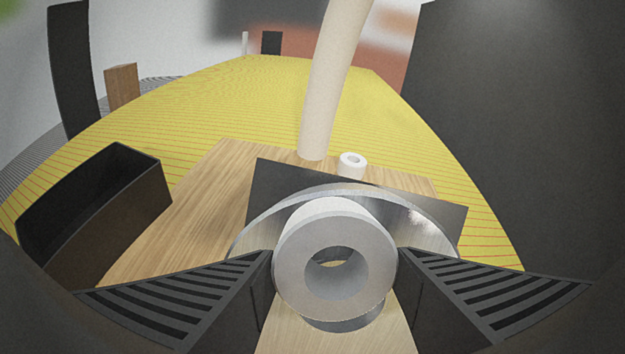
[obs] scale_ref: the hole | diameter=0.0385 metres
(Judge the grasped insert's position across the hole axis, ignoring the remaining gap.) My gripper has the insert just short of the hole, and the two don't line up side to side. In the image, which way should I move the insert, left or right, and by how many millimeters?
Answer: Right, 4.1 mm
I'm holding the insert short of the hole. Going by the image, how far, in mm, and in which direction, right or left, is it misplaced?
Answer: 4.1 mm, left
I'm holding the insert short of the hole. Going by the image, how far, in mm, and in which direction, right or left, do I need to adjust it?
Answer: 4.1 mm, right
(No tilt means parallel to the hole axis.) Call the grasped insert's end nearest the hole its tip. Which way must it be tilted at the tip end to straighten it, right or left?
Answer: right
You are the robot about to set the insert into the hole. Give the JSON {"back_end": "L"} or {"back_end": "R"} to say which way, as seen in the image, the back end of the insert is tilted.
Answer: {"back_end": "R"}
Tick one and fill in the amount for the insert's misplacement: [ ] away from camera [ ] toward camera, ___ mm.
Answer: Toward camera, 26.4 mm
